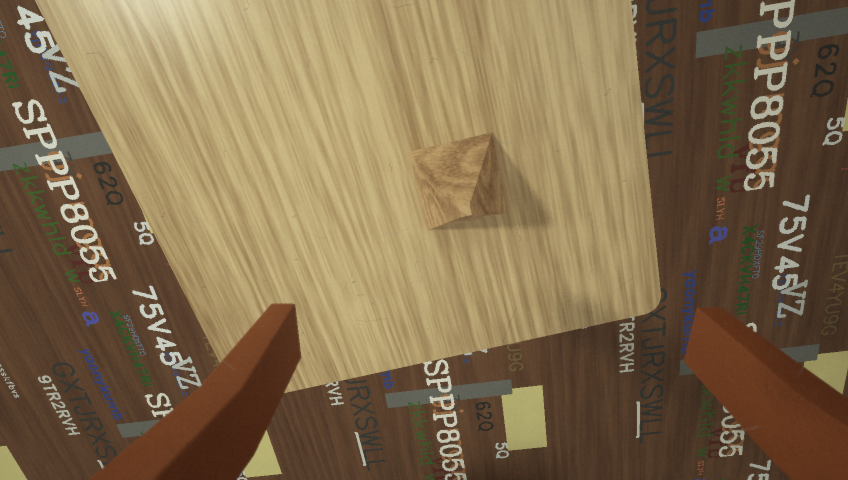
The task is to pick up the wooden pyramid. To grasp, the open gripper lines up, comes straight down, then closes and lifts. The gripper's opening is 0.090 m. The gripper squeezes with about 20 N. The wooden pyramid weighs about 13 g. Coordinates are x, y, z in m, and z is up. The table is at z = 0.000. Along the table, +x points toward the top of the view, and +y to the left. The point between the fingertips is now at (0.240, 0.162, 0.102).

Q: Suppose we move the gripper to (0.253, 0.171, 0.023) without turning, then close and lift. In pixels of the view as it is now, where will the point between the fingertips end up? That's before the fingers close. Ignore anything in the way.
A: (445, 195)

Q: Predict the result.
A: It's held firmly, and lifts cleanly.
